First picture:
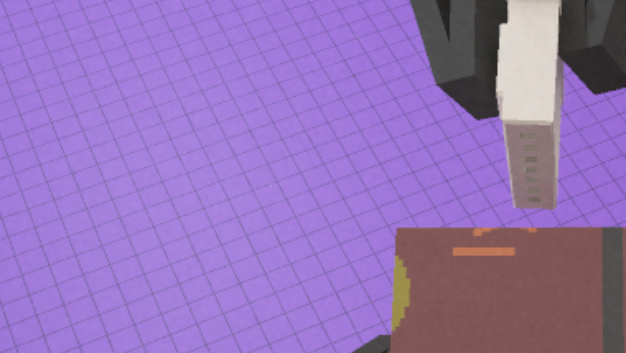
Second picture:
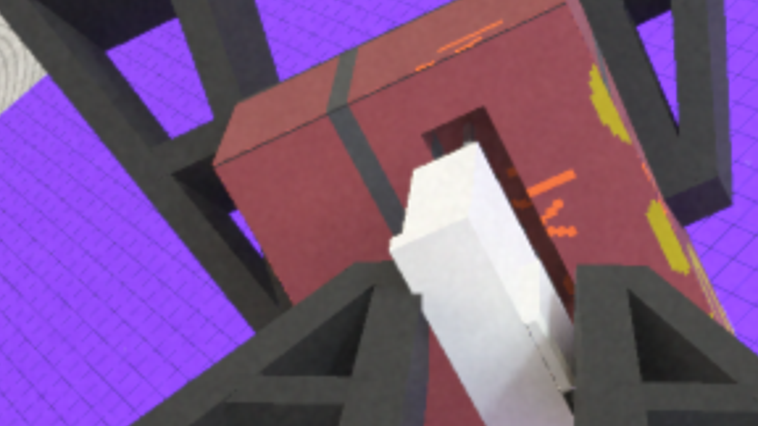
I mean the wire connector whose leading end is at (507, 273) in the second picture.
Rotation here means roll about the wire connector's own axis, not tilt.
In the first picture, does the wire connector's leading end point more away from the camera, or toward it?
toward
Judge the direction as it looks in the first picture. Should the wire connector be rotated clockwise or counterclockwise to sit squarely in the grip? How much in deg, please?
counterclockwise, 26°
